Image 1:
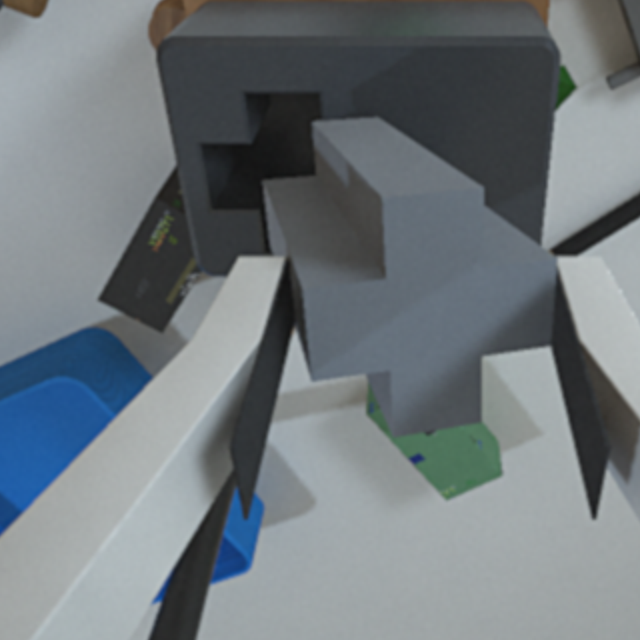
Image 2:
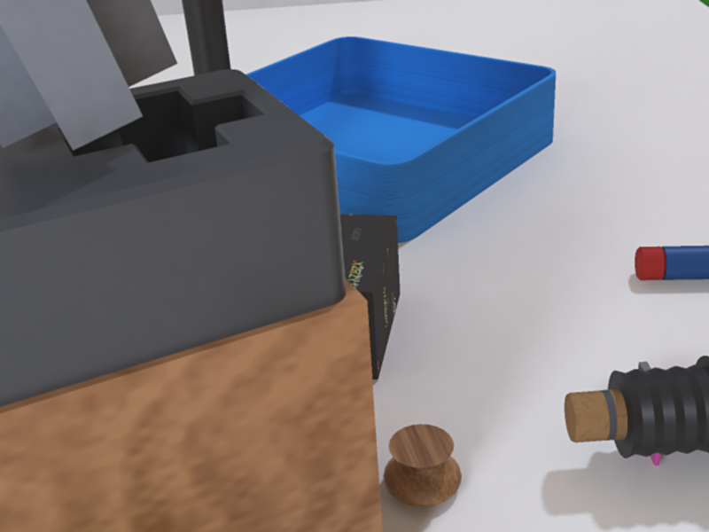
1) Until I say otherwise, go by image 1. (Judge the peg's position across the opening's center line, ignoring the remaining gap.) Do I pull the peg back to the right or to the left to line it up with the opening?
left
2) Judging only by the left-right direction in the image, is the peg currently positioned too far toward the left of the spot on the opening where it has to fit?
No
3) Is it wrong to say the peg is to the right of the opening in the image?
No
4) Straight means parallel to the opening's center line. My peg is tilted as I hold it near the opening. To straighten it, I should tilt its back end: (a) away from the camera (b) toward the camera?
a
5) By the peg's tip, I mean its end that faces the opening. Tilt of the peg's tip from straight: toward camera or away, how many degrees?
Away, 15°
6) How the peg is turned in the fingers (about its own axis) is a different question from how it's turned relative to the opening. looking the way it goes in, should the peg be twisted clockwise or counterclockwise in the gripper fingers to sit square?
clockwise
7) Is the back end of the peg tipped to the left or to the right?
right
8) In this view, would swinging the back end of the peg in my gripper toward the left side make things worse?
No
